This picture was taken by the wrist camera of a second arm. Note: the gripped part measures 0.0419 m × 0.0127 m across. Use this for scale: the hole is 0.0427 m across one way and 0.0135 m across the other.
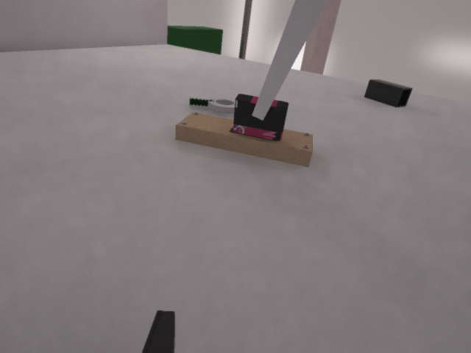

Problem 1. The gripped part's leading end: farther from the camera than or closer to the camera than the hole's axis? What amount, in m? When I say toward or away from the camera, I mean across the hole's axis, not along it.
Can't tell exactly from this view: somewhere between 0.009 m closer and 0.002 m farther. I'd look again from closer, or from another side.
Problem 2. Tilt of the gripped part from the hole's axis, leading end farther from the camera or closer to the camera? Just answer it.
Farther
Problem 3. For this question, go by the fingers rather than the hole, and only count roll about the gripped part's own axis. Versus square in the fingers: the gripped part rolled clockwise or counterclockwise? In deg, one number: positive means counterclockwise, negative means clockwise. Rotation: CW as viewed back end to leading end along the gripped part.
0
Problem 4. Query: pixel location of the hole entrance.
x=254, y=134
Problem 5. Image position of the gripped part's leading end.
x=257, y=133
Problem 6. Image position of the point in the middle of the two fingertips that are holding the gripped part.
x=259, y=113
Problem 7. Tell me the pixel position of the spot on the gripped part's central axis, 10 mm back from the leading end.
x=259, y=122
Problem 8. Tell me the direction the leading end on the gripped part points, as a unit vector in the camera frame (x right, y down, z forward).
[-0.07, 0.78, 0.62]
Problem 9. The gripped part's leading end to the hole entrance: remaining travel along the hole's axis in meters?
0.002 m
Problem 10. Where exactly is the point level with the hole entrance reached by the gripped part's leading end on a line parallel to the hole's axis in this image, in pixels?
x=257, y=134
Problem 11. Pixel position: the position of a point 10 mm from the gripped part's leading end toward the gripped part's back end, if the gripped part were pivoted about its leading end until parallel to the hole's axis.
x=259, y=122
